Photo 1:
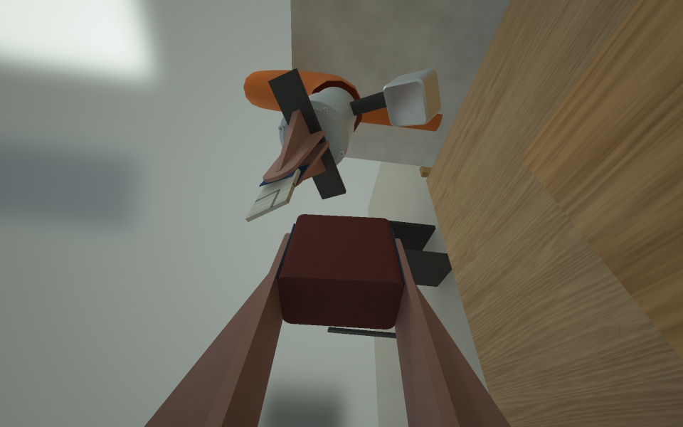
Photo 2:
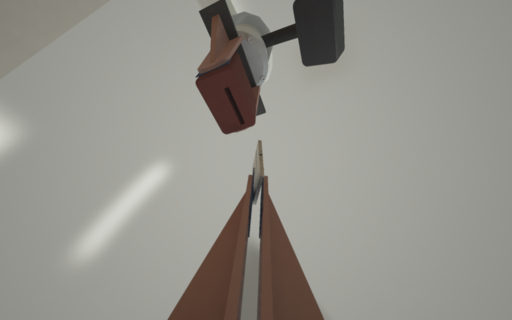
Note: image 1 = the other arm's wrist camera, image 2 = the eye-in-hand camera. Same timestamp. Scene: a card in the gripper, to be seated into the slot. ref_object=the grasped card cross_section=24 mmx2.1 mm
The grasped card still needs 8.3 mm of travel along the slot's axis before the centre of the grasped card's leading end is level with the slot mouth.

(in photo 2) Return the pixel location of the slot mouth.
[235, 107]
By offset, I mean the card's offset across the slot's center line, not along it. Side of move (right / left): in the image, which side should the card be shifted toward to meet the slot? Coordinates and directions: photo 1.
Right
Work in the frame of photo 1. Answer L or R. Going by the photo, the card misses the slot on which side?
L
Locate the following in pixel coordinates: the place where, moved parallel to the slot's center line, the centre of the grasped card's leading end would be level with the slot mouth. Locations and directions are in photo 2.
[256, 147]
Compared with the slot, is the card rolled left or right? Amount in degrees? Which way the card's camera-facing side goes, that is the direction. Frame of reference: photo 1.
30° left
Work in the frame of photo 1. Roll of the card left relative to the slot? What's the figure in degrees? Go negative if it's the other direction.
30
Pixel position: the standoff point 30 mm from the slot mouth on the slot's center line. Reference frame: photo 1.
[339, 195]
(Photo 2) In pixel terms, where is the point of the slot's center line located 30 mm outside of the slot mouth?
[229, 133]
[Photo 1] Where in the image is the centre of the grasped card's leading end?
[266, 211]
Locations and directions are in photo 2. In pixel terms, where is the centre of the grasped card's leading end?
[256, 154]
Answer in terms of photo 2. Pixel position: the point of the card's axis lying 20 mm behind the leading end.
[257, 175]
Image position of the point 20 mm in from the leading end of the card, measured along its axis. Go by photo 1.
[276, 189]
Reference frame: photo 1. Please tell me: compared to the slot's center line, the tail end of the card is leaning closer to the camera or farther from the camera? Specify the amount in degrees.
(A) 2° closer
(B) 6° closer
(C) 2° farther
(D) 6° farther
A
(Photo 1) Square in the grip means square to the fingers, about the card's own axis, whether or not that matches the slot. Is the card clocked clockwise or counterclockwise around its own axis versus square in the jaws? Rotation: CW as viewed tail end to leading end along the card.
Clockwise
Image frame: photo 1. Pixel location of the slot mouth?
[336, 229]
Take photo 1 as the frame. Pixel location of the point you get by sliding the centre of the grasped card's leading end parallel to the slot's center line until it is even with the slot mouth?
[261, 222]
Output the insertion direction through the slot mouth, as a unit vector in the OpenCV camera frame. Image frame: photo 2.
[0.03, -0.64, 0.77]
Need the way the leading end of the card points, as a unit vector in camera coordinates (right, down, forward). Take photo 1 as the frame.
[-0.05, 0.58, -0.82]
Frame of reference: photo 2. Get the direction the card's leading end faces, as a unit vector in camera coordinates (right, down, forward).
[-0.01, -0.63, 0.78]
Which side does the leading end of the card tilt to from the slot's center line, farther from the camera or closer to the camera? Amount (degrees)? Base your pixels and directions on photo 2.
1° farther
